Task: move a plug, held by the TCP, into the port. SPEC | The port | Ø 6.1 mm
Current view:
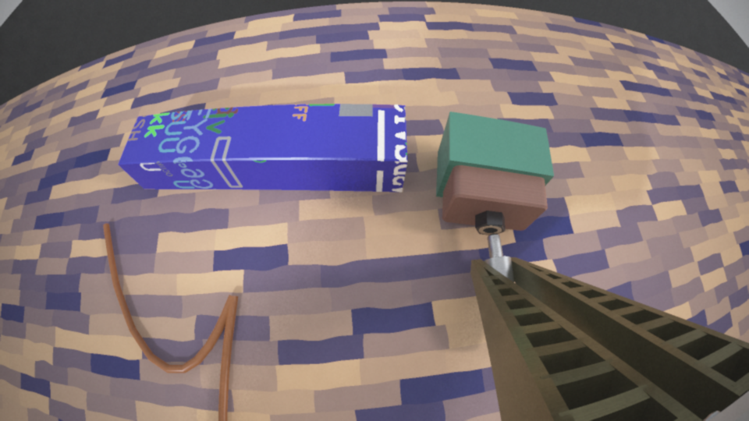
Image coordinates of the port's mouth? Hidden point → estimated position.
x=490, y=230

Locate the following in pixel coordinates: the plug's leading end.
x=493, y=235

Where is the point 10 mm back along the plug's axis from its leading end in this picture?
x=496, y=258

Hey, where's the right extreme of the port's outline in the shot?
x=497, y=230

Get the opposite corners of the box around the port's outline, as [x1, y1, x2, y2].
[482, 227, 497, 233]

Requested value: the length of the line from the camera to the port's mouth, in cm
14.1 cm

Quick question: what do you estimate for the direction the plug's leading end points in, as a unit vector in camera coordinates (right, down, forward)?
[-0.03, -0.91, 0.40]

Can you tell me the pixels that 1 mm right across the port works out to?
2.4

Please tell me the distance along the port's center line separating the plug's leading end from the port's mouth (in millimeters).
0.4 mm

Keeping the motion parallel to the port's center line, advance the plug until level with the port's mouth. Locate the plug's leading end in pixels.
x=493, y=234

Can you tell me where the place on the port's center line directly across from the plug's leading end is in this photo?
x=490, y=231

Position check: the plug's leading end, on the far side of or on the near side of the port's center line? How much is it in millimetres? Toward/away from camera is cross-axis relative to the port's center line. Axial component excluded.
Far side, 4.1 mm

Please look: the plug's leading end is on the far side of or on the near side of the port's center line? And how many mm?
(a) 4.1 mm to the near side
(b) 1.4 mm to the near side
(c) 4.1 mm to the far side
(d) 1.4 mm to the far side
c

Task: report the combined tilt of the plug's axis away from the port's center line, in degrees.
9°
